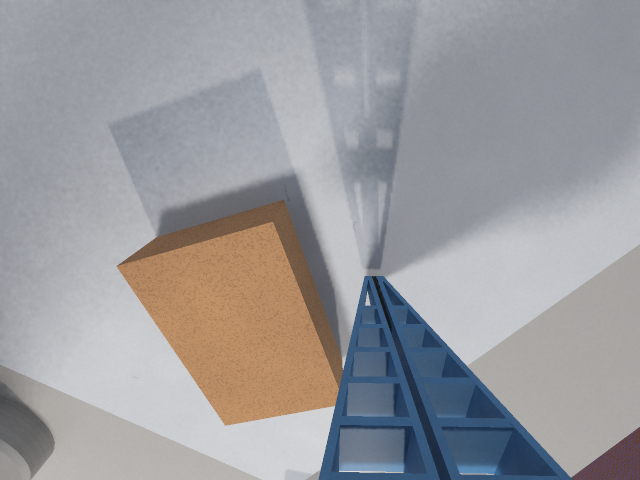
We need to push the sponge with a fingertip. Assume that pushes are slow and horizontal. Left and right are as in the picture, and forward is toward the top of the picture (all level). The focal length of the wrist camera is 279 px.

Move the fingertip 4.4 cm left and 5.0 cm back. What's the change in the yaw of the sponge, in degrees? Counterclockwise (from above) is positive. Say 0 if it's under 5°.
-33

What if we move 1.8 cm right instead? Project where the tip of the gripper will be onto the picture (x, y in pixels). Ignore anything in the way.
(409, 281)

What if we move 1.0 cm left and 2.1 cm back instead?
(351, 315)

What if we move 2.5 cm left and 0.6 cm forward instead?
(322, 269)

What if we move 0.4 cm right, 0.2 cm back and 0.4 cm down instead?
(381, 280)

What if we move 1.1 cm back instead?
(372, 300)

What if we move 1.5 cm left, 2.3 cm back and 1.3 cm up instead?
(342, 336)
